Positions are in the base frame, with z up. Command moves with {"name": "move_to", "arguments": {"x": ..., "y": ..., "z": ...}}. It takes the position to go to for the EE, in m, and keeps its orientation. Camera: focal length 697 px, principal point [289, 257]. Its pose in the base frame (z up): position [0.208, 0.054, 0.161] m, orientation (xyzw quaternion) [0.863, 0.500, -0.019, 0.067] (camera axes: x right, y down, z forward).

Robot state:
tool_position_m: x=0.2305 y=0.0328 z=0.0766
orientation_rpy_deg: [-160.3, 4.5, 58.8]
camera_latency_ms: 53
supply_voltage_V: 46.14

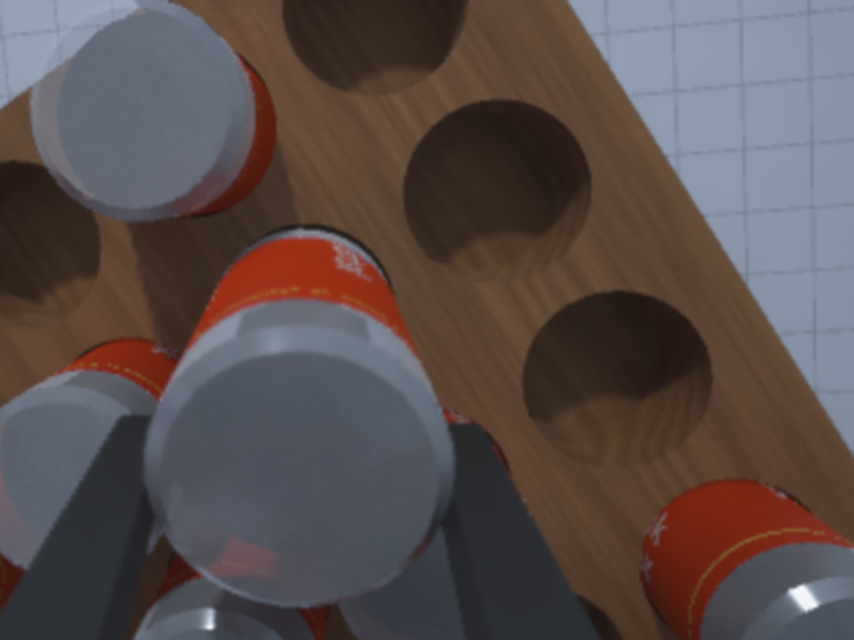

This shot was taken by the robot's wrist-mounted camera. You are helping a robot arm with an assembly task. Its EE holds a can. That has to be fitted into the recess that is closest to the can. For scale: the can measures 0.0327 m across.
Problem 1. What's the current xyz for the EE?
x=0.2305 y=0.0328 z=0.0766
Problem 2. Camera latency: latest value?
53 ms
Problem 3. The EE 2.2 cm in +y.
{"name": "move_to", "arguments": {"x": 0.2305, "y": 0.0548, "z": 0.0766}}
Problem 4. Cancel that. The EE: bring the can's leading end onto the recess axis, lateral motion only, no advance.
{"name": "move_to", "arguments": {"x": 0.2311, "y": 0.0325, "z": 0.0766}}
